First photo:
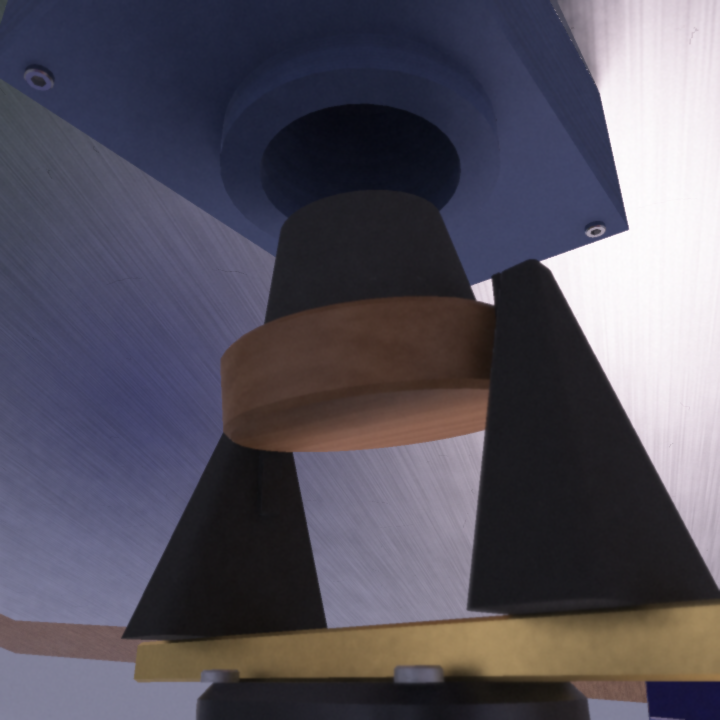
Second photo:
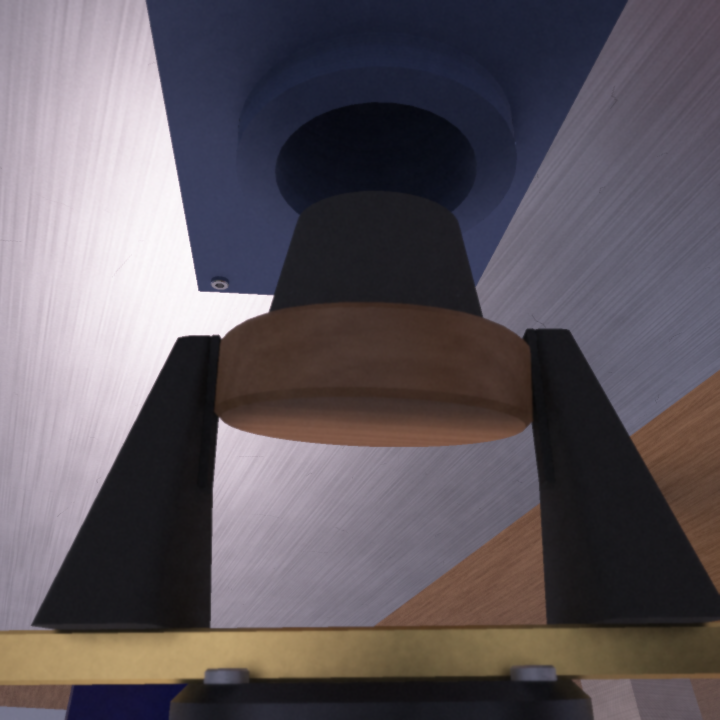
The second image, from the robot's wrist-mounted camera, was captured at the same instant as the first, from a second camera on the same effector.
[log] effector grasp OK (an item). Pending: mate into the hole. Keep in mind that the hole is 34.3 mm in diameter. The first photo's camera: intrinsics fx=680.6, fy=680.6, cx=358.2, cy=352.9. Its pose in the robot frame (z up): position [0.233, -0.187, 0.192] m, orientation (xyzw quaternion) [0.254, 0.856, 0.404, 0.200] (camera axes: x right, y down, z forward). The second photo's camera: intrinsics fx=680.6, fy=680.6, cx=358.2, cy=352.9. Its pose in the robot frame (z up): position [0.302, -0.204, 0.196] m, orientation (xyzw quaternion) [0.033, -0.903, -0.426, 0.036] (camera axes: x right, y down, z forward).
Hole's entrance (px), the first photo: [360, 179]
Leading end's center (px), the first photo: [361, 231]
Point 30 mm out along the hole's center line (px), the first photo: [362, 335]
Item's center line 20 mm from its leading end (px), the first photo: [373, 347]
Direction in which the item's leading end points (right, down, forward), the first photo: [-0.10, -0.95, 0.28]
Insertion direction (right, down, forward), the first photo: [-0.01, -0.90, 0.43]
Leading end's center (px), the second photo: [377, 231]
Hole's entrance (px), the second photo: [375, 178]
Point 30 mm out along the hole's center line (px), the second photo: [379, 334]
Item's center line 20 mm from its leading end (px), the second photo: [374, 348]
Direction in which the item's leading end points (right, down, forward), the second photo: [0.03, -0.96, 0.26]
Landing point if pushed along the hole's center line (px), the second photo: [376, 177]
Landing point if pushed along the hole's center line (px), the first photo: [360, 178]
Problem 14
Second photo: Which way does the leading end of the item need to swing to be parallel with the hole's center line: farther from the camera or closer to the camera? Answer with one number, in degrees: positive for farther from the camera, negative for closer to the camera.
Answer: 10
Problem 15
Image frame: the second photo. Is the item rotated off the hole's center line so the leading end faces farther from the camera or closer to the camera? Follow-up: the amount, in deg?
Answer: 10 degrees closer
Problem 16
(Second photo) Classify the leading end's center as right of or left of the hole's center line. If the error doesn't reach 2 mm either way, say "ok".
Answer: ok
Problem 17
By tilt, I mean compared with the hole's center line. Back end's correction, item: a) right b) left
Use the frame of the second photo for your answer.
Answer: a
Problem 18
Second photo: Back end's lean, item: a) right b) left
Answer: b
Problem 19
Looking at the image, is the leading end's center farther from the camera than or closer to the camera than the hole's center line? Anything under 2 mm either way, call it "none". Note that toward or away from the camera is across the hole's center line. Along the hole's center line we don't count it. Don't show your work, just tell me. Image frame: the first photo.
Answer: none
